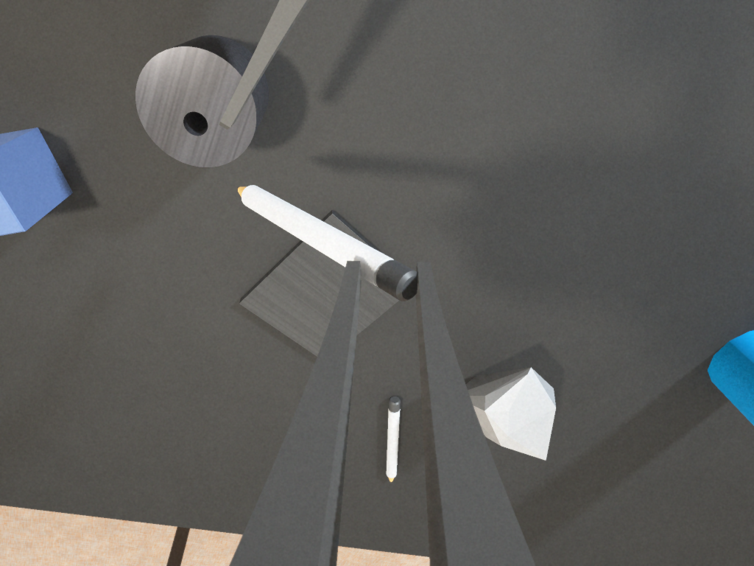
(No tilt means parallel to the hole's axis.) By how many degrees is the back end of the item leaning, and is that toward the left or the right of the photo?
35°, toward the right.

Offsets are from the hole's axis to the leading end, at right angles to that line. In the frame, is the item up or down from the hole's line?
It's down from the line in the frame.

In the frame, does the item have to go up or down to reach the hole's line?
It has to go up in the frame.

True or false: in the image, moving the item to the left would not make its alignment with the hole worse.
True

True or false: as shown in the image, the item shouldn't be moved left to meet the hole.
False
